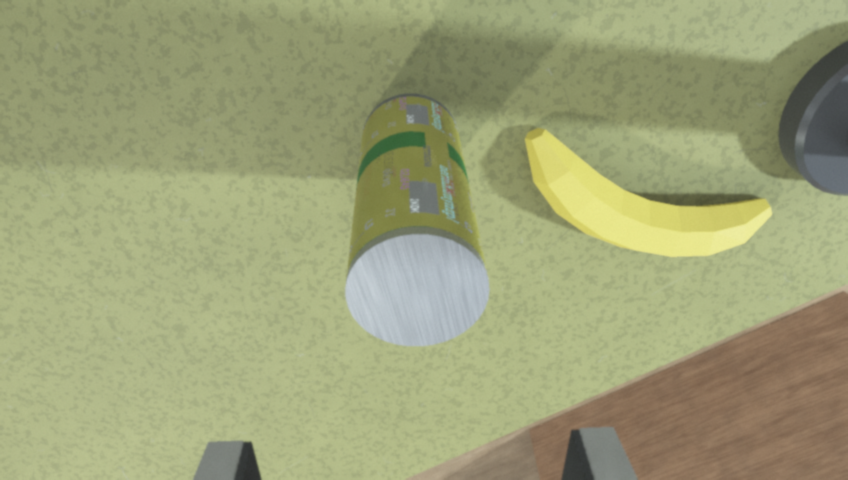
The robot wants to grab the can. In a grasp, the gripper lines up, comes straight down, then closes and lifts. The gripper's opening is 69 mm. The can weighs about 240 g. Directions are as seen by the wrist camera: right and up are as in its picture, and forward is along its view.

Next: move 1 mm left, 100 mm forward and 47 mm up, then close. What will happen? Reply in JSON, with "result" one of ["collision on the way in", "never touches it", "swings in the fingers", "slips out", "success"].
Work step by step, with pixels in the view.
Open fingertips: (327, 254) and (503, 249)
Their height above the table: 113 mm
Way in: clear.
The fingers overlap it by 21 mm from their tips.
Width at the pads: 52 mm
Once gripped, the pads press on it head-on.
Weight: about 240 g
Center of mass: (413, 201), 4 mm horizontally from the middle of where it's gripped
The pads can hold that.
Answer: {"result": "success"}
